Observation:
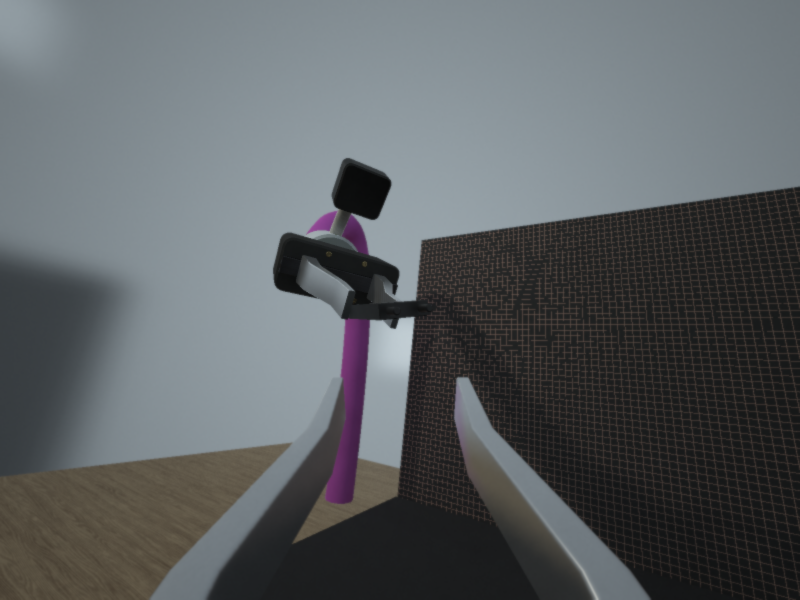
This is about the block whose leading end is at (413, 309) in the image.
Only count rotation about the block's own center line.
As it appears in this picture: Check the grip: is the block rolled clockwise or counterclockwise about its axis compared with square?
Counterclockwise

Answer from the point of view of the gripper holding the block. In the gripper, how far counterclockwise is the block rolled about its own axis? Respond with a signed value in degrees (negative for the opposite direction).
-16
